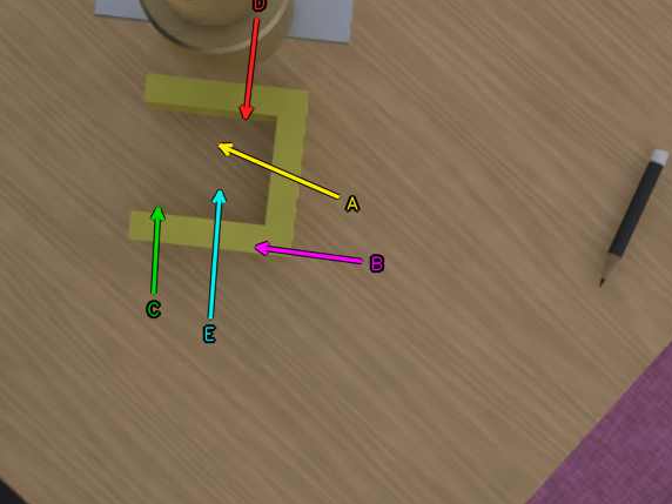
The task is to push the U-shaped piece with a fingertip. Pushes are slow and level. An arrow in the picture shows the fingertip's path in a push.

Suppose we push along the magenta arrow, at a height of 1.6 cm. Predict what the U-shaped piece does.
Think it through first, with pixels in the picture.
The push goes from (360, 261) to (257, 247).
In the picture, it goes mostly left.
The center of mass is at (237, 168).
The push's line passes below the center of mass.
Pushing left, below the center of mass, turns it clockwise.
Answer: It slides, and turns clockwise by about 20° (seen from above).
